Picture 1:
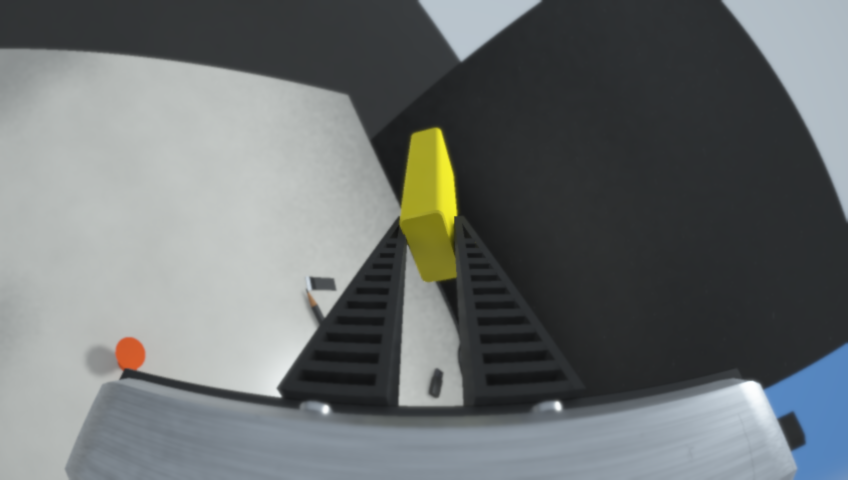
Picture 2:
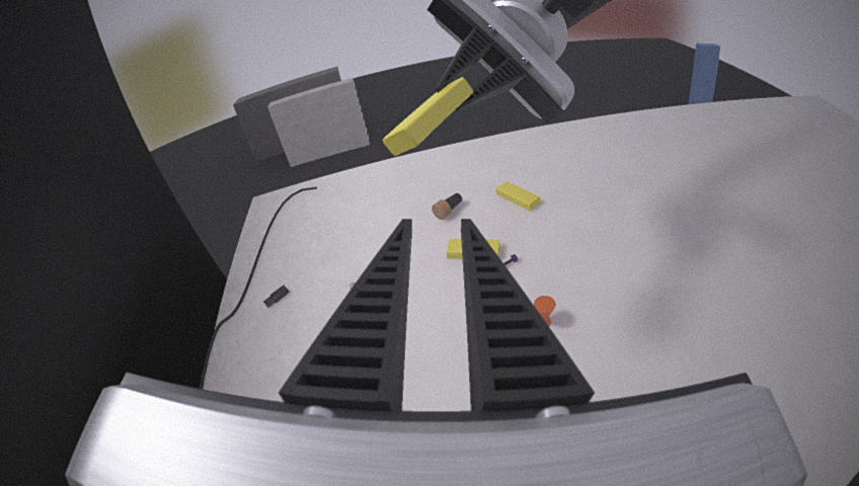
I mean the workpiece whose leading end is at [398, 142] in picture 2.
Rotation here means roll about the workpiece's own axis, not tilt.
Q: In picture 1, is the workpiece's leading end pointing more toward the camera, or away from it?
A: Away
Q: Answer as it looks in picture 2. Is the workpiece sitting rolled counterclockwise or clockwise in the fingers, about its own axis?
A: Clockwise
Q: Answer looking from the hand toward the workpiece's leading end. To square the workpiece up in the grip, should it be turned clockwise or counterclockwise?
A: Clockwise
